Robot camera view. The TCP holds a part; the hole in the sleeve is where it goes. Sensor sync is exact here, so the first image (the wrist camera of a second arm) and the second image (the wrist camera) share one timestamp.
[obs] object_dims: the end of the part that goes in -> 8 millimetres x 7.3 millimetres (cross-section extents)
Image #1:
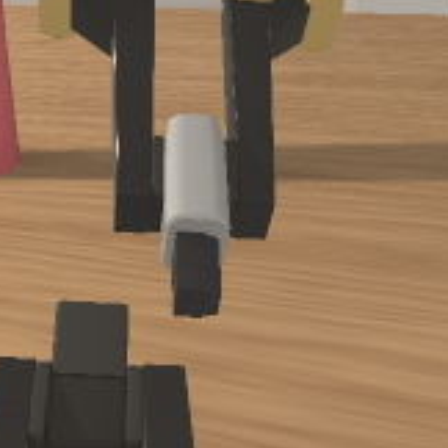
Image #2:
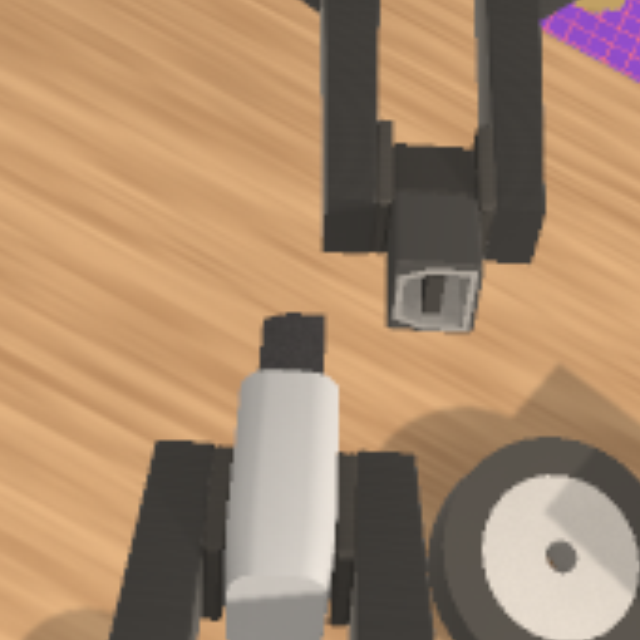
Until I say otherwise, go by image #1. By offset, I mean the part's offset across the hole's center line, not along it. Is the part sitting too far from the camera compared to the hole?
Yes

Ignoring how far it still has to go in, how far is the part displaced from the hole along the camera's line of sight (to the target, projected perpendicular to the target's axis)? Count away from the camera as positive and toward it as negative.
+3 mm

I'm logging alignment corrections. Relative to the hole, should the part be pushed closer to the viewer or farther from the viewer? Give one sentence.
It should be pushed closer to the viewer.

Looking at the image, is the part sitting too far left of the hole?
No

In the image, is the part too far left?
No
